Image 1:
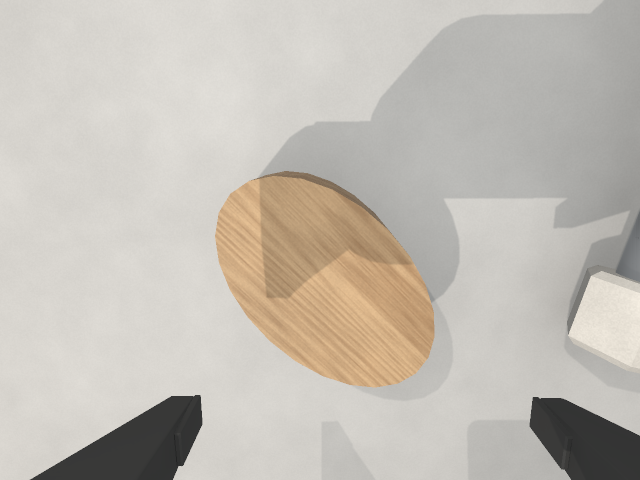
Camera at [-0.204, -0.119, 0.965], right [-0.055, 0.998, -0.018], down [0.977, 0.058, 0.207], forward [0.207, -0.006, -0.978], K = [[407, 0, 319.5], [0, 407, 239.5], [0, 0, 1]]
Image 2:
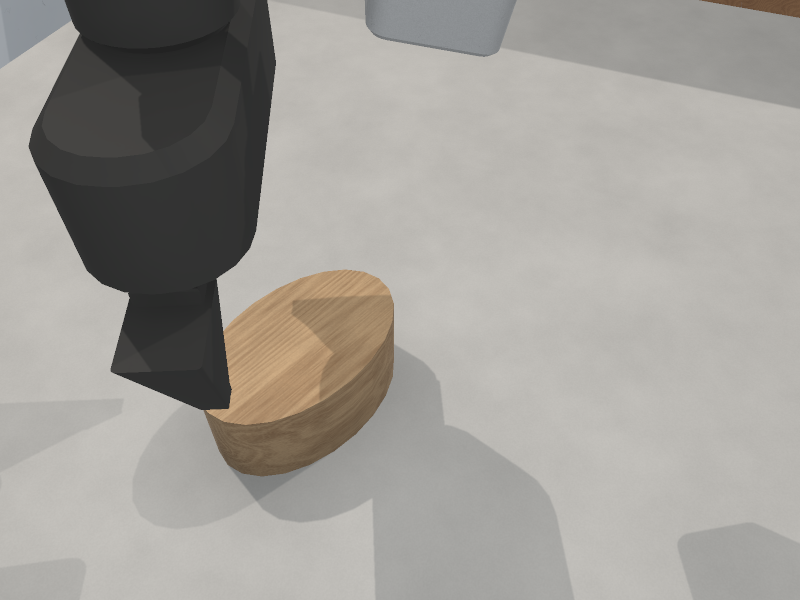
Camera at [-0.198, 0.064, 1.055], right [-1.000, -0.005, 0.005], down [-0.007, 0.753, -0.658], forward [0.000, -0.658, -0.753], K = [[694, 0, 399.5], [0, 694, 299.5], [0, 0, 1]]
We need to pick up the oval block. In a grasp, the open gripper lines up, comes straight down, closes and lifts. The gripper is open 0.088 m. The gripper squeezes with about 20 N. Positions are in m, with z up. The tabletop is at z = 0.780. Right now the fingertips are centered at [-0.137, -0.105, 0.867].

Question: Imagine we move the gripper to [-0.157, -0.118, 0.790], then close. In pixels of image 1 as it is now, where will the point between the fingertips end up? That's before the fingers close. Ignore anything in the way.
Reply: [324, 261]

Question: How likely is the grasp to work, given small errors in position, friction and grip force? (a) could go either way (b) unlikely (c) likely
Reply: c
